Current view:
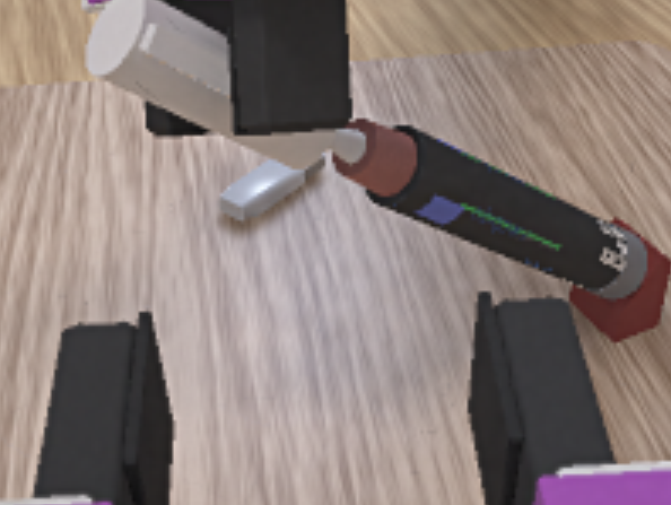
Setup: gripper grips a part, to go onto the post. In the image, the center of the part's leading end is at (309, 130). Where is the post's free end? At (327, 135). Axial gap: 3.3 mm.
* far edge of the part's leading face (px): (286, 120)
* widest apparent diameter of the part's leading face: 84 px
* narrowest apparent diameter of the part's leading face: 51 px
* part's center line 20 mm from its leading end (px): (234, 92)
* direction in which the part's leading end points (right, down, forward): [0.71, 0.35, 0.62]
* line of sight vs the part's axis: 52°
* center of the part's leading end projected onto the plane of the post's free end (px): (321, 135)
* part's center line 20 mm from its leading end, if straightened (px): (233, 96)
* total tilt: 2°
